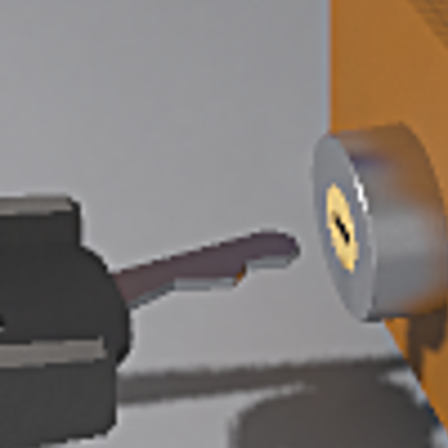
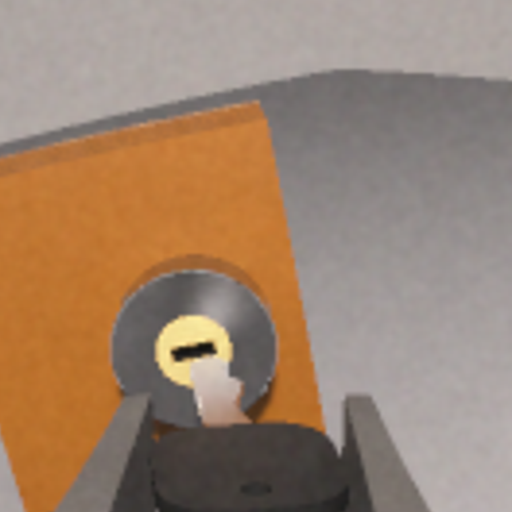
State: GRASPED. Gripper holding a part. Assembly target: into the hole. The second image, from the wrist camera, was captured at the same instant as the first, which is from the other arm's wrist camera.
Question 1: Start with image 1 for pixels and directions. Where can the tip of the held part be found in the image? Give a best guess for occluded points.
x=296, y=246
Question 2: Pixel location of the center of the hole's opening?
x=341, y=227
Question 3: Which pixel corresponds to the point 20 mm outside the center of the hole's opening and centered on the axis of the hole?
x=222, y=245
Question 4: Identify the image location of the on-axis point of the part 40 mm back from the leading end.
x=62, y=310
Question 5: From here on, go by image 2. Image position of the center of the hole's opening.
x=193, y=351
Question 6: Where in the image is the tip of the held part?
x=209, y=363
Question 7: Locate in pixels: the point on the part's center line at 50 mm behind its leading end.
x=254, y=495
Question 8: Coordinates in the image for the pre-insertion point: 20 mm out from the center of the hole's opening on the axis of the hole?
x=191, y=388
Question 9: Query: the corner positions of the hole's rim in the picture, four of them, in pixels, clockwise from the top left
x=169, y=348, x=214, y=339, x=217, y=354, x=173, y=363
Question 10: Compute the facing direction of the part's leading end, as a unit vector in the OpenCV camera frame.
[-0.17, -0.44, 0.88]
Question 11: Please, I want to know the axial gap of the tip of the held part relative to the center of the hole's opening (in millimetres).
8.6 mm
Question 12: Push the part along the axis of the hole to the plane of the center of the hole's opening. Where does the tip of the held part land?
x=210, y=348
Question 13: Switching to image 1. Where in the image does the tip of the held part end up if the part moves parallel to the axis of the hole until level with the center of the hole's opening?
x=347, y=238
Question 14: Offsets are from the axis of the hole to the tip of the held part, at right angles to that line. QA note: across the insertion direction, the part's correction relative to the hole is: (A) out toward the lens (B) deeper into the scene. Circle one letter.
B
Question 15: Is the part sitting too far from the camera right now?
No
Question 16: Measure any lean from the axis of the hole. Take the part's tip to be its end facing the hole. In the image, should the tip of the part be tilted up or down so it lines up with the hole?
down
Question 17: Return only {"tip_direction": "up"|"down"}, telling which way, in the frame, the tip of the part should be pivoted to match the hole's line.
{"tip_direction": "down"}
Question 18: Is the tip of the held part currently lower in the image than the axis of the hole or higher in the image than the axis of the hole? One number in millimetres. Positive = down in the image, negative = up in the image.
1.9
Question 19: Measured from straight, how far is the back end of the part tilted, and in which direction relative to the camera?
3°, toward the camera
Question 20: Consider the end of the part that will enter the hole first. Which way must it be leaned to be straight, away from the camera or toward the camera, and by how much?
Toward the camera, 3°
